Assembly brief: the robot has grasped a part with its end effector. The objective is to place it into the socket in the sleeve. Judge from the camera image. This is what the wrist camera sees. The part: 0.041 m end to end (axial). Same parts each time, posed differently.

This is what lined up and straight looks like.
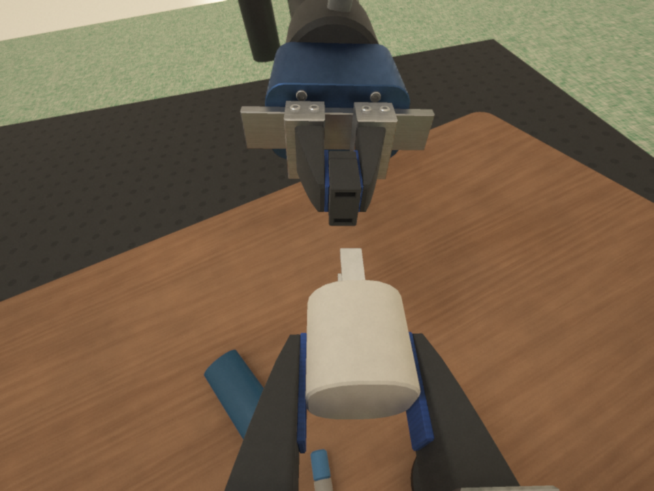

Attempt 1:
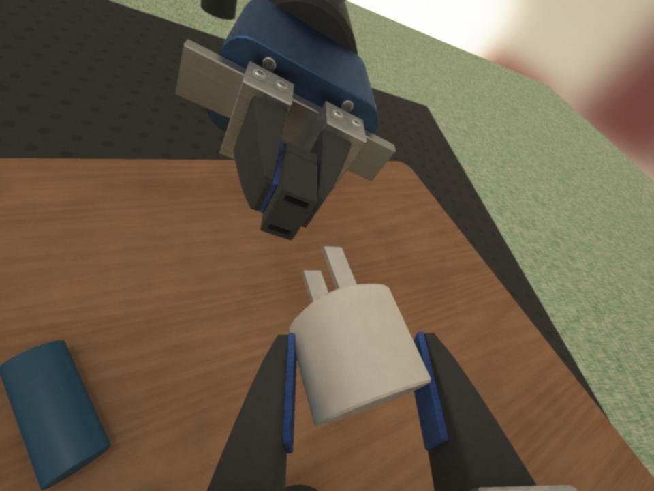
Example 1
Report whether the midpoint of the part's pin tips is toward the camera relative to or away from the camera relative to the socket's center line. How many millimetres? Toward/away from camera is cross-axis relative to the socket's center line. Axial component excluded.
9.3 mm away
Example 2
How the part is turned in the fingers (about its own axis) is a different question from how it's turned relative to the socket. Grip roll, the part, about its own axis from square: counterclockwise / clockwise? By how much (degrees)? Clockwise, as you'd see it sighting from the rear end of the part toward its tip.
30 degrees clockwise

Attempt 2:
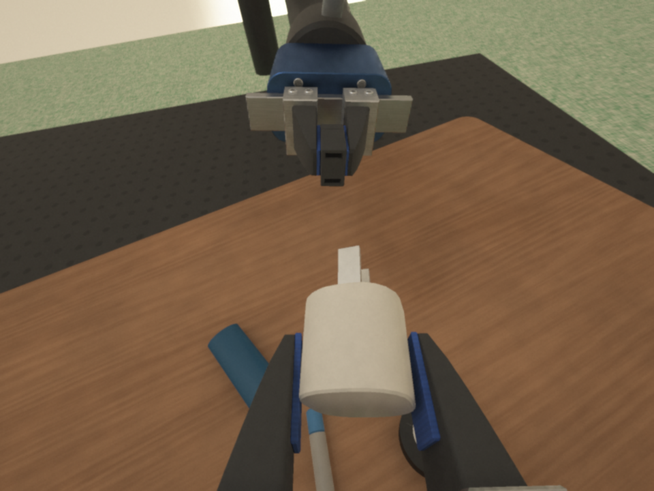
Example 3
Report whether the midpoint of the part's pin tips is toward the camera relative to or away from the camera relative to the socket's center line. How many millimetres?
1.7 mm toward
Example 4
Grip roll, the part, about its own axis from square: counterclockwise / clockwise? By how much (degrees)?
20 degrees counterclockwise

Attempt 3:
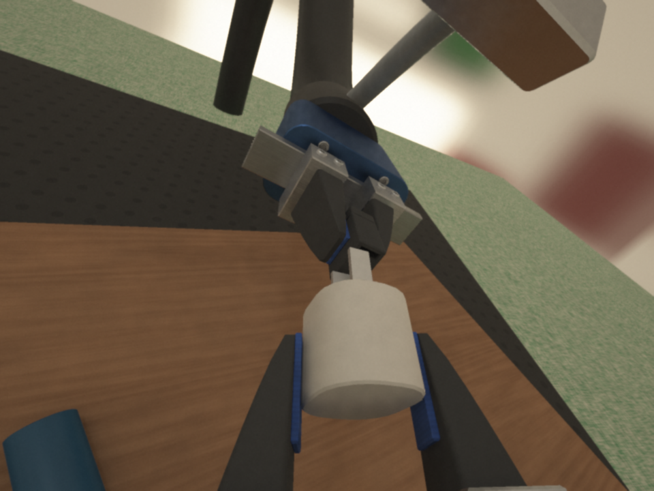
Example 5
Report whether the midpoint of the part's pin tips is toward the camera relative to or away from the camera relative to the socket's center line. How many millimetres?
5.0 mm toward
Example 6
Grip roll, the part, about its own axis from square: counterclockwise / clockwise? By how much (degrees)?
21 degrees clockwise

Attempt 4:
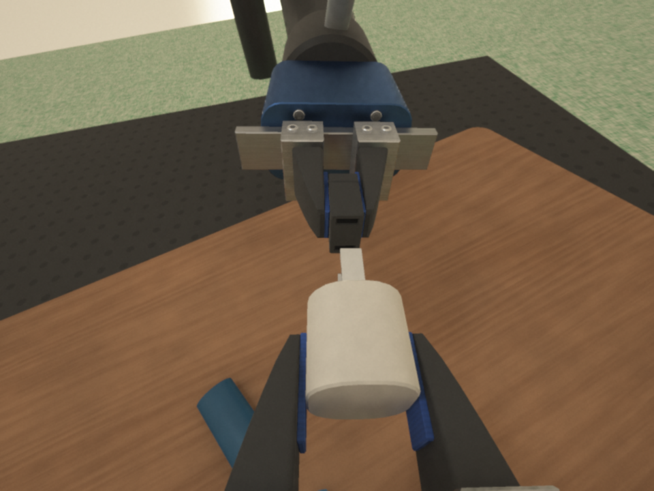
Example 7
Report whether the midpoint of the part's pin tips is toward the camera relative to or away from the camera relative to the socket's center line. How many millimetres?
0.0 mm
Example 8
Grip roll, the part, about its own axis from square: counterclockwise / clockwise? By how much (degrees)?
0 degrees

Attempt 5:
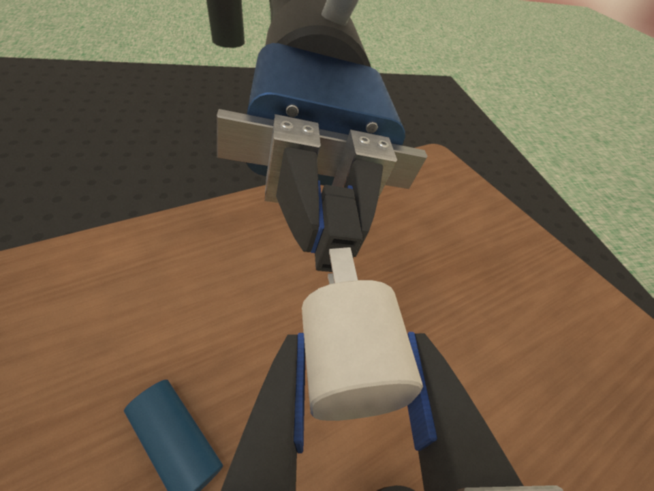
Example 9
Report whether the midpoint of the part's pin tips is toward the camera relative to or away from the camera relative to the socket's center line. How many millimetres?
0.2 mm toward
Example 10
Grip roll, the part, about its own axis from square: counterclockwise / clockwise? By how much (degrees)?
0 degrees

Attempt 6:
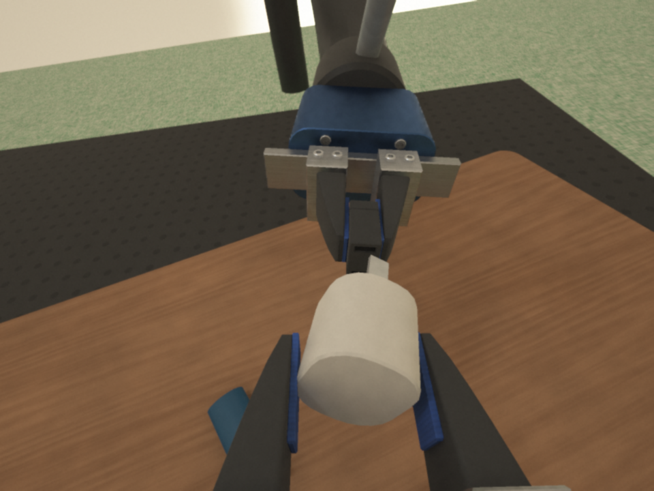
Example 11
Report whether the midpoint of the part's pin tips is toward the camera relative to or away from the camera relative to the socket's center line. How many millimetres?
2.8 mm toward
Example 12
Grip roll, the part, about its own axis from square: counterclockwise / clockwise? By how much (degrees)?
22 degrees clockwise

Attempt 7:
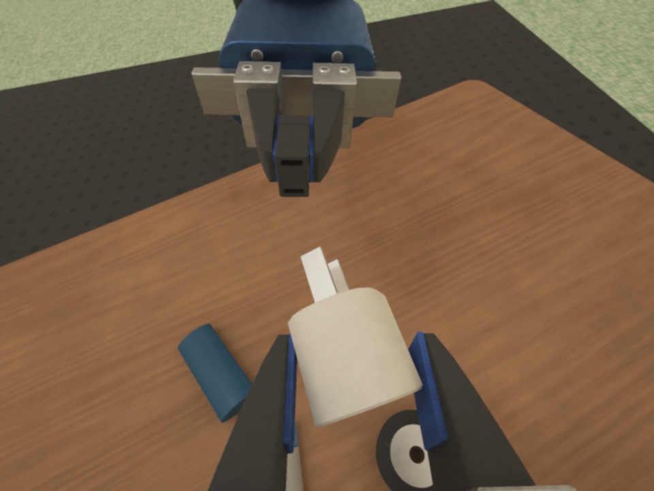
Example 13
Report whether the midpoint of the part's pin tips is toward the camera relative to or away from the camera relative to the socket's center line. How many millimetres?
2.9 mm away
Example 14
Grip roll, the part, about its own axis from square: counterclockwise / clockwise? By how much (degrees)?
27 degrees counterclockwise
